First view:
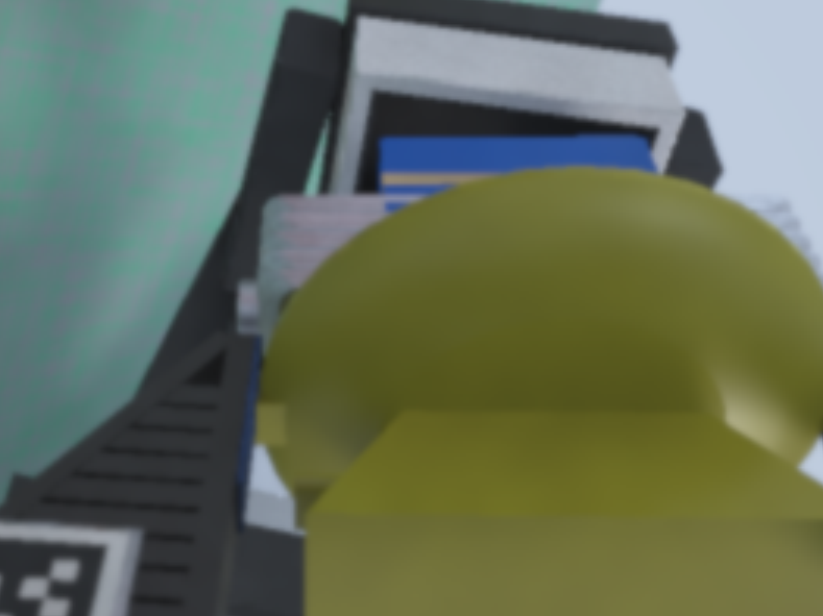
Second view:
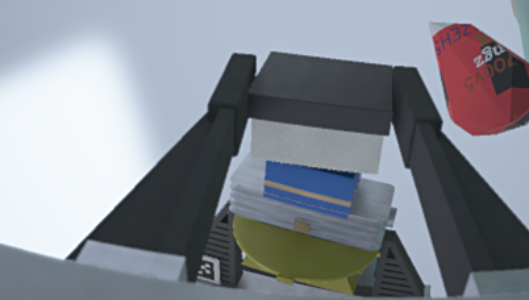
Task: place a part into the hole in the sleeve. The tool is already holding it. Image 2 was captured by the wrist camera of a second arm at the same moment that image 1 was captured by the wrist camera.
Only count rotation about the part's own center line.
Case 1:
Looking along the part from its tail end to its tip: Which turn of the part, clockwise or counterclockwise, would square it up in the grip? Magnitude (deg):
clockwise, 2 degrees
